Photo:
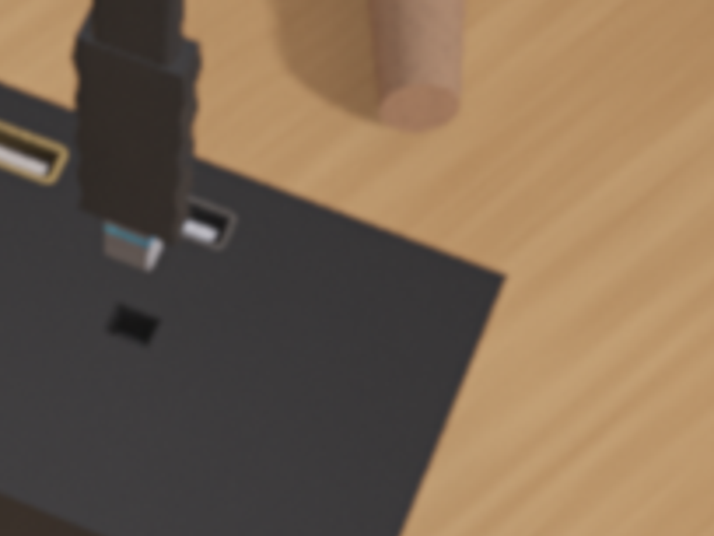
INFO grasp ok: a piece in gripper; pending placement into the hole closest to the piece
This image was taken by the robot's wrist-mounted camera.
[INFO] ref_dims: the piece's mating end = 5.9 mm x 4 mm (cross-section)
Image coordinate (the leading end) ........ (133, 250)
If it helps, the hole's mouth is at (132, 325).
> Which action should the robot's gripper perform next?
It's lined up and straight, so slide it straight in.
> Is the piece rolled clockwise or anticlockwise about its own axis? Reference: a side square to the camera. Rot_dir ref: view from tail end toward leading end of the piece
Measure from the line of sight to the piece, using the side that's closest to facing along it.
Clockwise
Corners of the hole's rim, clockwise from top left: (116, 301), (161, 319), (147, 348), (102, 330)
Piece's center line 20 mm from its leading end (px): (135, 157)
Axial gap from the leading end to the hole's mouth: 19.8 mm
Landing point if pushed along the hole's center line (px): (132, 325)
